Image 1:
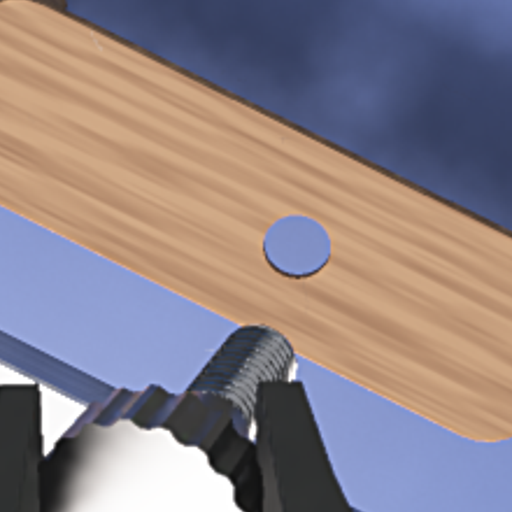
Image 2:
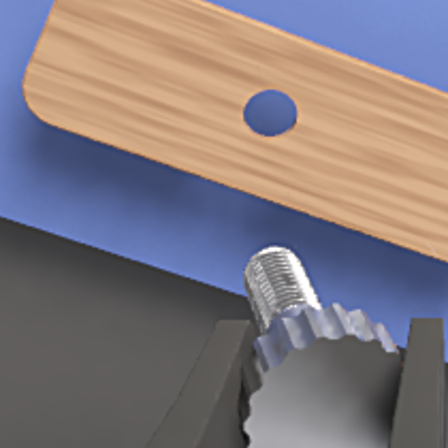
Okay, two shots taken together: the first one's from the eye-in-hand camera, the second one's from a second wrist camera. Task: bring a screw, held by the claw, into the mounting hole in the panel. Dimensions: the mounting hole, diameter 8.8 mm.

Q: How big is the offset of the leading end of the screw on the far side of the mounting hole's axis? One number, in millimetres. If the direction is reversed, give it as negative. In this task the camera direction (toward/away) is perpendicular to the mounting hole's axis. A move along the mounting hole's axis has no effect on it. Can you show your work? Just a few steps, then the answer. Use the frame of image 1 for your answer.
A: Image 1: tip at [260, 358], mounting hole at [296, 247]
Image 2: tip at [272, 273], mounting hole at [270, 115]
Let g be the gap along the axis, d the offset away from image 1's camera, and s the offset to the right in image 1
s ≈ -1.2 mm
In image 1 it looks 11.7 mm out along the axis: 0.35 g + 0.94 d + 0.01 s = 11.7
In image 2 it looks 20.8 mm out along the axis: 0.36 g - 0.93 d - 0.11 s = 20.8
Solving: g = 45.7 mm, d = -4.5 mm
So: -4.5

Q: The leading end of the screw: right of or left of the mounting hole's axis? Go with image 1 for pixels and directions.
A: Left

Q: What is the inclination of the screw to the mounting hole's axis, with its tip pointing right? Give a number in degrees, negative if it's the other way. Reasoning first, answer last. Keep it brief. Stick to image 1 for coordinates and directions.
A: Tip at [260, 358]
30 mm back along its center line: [157, 498]
If it were straight, that would be at [224, 506]
The difference has a component of 67.3 px left
At about 12.03 px/mm, that's 67.3 / 12.03 = 5.6 mm
Its tail end leans asin(5.6 / 30) = 11° that way, so its tip points right
So: 11

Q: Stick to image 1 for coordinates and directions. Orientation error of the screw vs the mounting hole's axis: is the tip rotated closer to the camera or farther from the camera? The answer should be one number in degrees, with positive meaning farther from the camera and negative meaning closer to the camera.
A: -2
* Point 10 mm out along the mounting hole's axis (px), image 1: [290, 274]
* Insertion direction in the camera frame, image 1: [0.20, -0.36, 0.91]
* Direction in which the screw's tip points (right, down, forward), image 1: [0.38, -0.35, 0.86]
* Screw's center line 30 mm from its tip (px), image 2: [321, 390]
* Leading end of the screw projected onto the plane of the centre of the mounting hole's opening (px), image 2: [273, 142]
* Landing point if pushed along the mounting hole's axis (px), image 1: [295, 212]
